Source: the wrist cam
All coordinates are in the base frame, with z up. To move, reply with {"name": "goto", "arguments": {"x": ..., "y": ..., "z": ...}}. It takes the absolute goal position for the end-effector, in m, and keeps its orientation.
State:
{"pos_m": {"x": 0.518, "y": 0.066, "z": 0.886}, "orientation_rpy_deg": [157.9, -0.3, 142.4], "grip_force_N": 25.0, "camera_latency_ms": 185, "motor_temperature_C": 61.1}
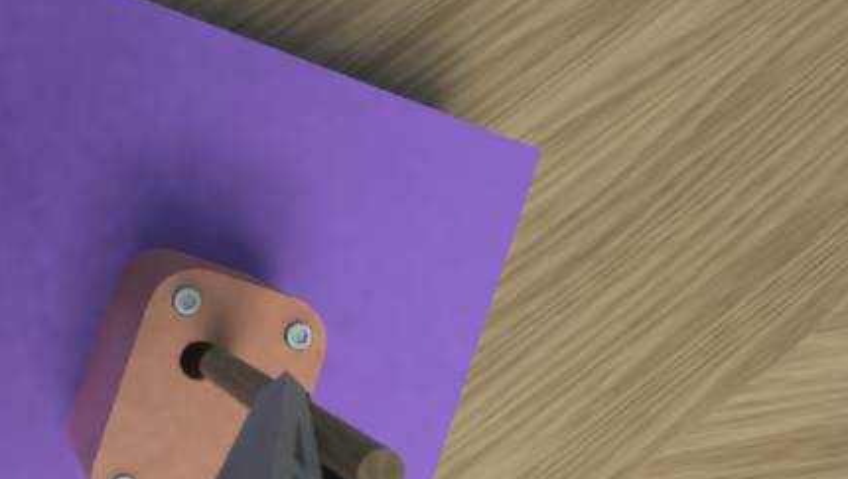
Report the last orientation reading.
[157.9, -0.3, 142.4]
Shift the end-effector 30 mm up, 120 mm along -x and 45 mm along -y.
{"name": "goto", "arguments": {"x": 0.398, "y": 0.021, "z": 0.916}}
